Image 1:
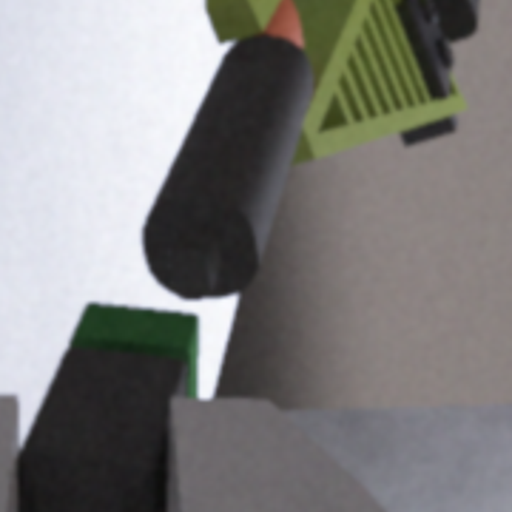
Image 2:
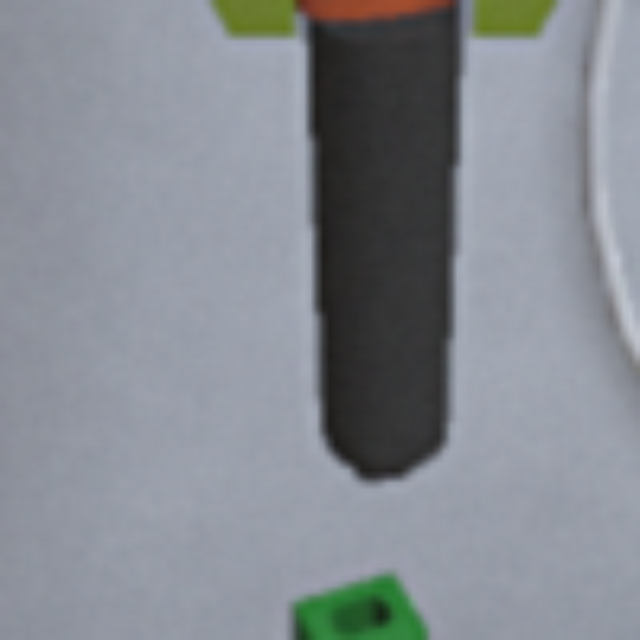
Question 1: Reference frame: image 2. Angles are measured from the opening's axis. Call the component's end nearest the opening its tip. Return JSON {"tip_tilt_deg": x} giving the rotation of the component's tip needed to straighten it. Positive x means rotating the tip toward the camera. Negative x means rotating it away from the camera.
{"tip_tilt_deg": 3}
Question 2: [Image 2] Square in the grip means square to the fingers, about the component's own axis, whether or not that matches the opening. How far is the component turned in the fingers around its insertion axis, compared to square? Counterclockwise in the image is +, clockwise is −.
14°
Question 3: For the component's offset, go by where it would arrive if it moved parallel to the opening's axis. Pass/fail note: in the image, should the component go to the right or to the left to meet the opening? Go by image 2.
To the left
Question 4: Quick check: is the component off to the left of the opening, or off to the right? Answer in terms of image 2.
It's off to the right.
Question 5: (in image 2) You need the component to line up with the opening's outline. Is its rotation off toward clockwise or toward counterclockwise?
It's off toward clockwise.
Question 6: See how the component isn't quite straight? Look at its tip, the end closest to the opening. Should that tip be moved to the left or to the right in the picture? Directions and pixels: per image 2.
Left
